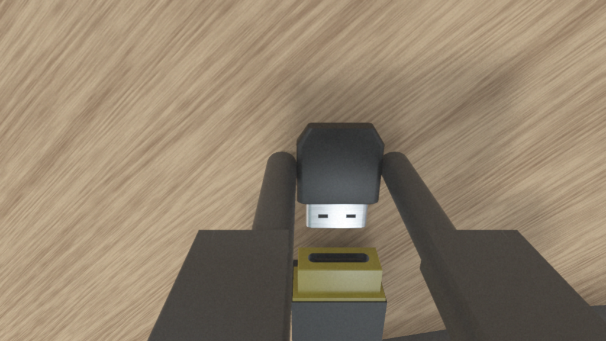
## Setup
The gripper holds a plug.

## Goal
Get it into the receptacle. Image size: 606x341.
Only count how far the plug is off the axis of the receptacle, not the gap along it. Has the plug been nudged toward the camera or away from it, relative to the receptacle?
Away from it
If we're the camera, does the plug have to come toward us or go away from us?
toward us
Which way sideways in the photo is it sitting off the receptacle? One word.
left
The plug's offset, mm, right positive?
-1.8 mm
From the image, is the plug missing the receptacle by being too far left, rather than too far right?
Yes
